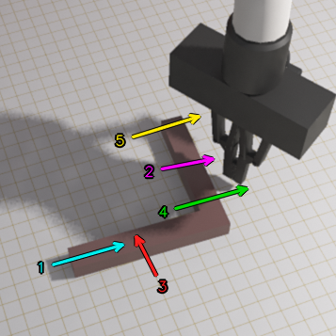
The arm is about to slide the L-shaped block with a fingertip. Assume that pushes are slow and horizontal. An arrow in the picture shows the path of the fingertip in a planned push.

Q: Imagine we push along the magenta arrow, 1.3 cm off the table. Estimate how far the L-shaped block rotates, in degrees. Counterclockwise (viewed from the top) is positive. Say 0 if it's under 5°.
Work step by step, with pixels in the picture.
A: The push goes from (162, 168) to (212, 159).
In the picture, it goes mostly right.
The center of mass is at (167, 207).
The push's line passes above the center of mass.
Pushing right, above the center of mass, turns it clockwise.
Answer: -19
